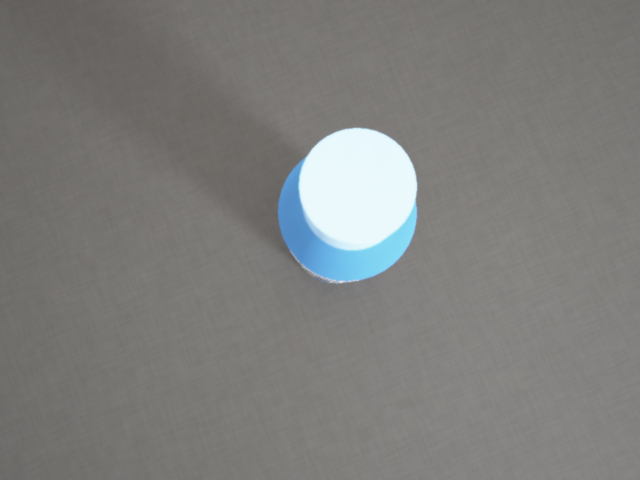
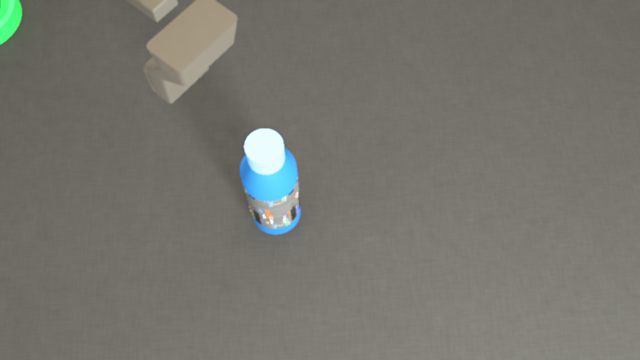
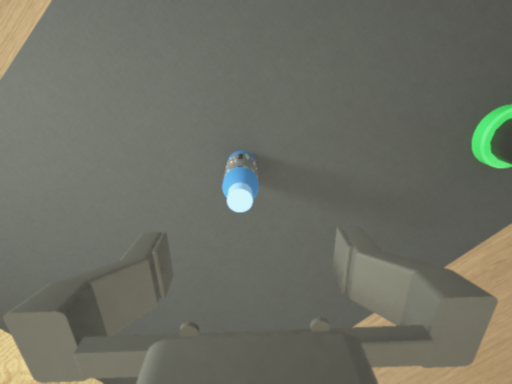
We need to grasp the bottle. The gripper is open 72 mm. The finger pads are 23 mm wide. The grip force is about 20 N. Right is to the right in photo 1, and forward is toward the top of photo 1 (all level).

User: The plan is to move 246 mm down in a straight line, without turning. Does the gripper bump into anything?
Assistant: No.
